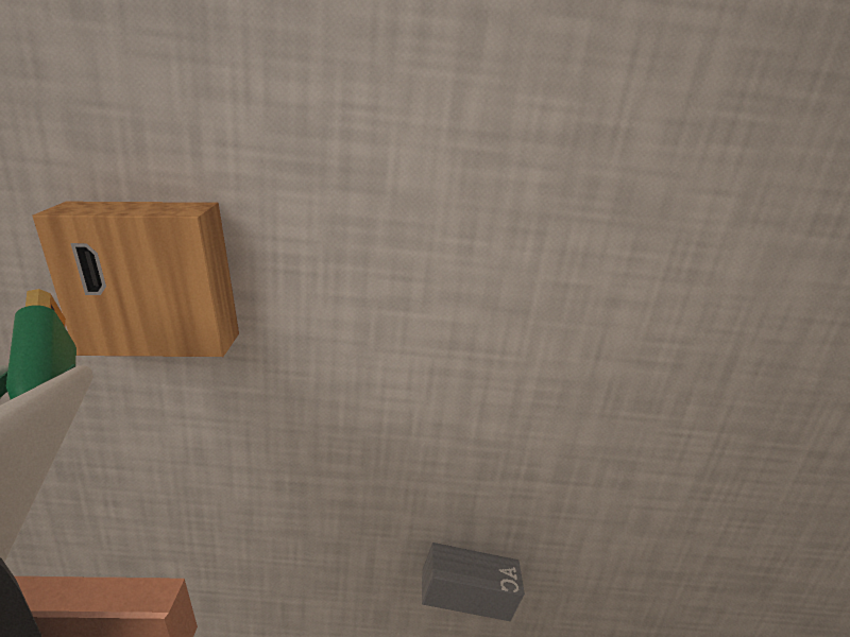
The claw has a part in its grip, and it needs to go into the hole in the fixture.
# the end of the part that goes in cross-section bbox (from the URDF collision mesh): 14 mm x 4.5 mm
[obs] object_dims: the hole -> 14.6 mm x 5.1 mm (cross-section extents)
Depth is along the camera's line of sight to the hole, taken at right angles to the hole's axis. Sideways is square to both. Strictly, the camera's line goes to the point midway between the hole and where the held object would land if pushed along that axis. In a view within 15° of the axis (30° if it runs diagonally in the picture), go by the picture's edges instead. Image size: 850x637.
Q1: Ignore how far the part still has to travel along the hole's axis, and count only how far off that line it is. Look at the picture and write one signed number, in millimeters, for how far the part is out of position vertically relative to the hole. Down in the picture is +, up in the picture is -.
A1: +2.3 mm
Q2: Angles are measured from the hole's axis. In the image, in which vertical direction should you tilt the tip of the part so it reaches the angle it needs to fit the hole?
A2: Down
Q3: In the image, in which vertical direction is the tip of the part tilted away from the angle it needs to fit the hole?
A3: Up
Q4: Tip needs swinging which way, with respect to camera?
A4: Toward the camera.
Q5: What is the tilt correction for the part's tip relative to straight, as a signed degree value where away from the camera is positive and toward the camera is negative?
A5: -8.9°
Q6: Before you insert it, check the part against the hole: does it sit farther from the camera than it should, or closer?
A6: Closer
